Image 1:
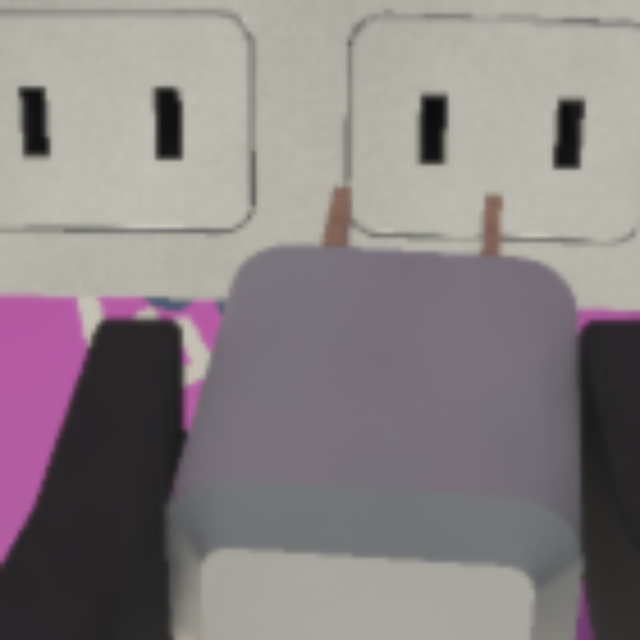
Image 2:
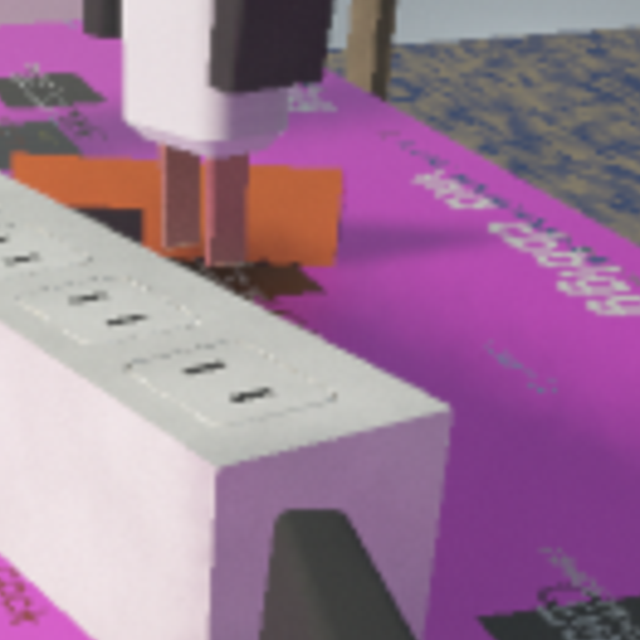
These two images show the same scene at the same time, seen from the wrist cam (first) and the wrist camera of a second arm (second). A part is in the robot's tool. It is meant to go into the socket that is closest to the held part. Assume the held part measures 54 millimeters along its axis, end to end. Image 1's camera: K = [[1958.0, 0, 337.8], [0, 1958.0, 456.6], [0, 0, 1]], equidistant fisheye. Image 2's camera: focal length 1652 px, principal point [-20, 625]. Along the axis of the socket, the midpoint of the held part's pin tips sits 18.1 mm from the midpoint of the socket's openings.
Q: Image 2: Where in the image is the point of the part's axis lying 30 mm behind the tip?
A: [204, 51]
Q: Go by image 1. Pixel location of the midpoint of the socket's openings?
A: [501, 131]
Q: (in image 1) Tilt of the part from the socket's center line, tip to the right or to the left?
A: Right
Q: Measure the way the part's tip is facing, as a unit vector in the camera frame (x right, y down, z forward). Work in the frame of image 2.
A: [0.05, 0.88, 0.46]
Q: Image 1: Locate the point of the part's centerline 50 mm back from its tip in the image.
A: [370, 580]
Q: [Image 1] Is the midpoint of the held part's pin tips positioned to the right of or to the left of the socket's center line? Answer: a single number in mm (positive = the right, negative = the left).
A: -7.9
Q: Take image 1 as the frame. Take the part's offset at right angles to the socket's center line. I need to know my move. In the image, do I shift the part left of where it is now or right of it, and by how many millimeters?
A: Right of it, 7.9 mm
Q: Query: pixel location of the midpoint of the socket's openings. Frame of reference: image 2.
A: [228, 381]
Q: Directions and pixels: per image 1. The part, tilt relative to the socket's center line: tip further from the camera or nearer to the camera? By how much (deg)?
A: Further, 0.5°
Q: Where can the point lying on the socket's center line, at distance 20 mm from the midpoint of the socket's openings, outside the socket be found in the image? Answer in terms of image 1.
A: [511, 230]
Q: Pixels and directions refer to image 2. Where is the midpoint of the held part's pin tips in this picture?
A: [202, 255]
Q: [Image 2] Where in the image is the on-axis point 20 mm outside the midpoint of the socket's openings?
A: [234, 256]
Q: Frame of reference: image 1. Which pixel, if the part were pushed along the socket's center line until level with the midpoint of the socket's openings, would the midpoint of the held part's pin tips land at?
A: [415, 133]
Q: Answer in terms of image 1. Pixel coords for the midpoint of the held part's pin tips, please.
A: [416, 221]
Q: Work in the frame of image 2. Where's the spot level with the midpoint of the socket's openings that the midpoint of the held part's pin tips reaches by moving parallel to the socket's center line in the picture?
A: [197, 365]
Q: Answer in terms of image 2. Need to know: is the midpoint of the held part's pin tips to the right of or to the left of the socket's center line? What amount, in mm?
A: Left, 4.9 mm
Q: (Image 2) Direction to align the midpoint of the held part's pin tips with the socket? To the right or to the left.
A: Right
